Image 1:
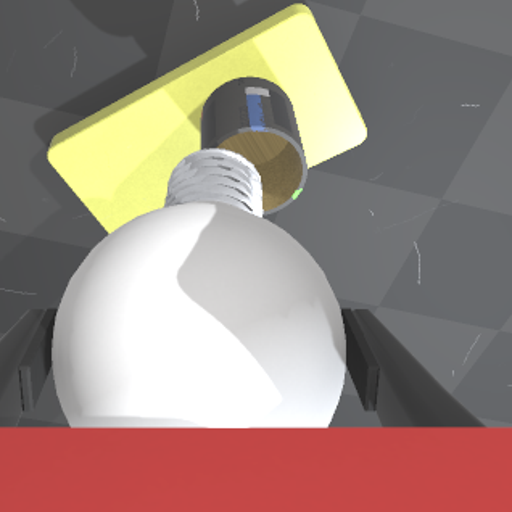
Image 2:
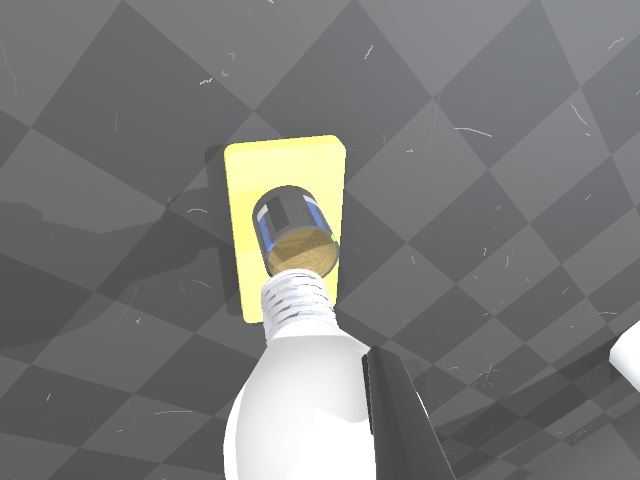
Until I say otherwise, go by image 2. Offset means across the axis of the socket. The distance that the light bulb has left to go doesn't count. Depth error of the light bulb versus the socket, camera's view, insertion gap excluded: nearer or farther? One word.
farther
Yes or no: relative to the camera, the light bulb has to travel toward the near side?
Yes
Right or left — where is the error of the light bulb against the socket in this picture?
Left
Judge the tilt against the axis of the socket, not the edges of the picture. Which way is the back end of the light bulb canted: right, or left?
It's canted left.
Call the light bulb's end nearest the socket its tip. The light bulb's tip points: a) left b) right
b
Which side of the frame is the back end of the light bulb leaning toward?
Left
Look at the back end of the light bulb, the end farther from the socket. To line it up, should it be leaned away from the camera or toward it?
Toward it
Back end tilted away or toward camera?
away
